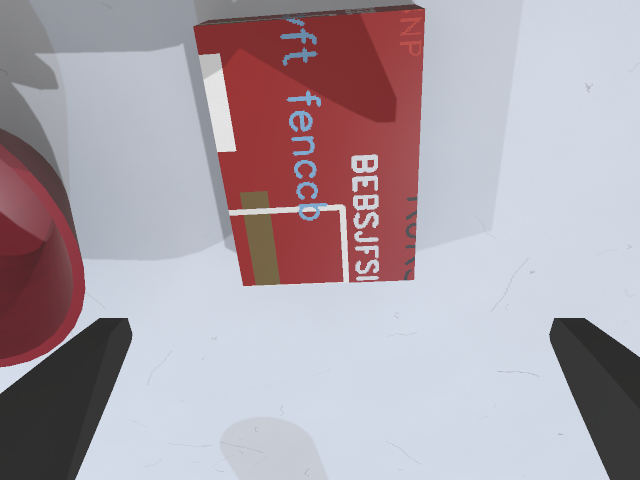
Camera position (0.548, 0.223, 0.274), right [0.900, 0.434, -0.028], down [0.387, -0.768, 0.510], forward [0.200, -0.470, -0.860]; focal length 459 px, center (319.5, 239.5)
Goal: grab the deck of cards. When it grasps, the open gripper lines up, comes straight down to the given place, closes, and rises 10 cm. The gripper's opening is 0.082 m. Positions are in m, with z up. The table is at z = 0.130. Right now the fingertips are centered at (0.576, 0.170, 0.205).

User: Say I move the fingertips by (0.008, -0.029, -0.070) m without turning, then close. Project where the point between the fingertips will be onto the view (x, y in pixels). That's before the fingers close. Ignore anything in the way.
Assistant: (320, 257)

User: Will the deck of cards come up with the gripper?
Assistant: Yes
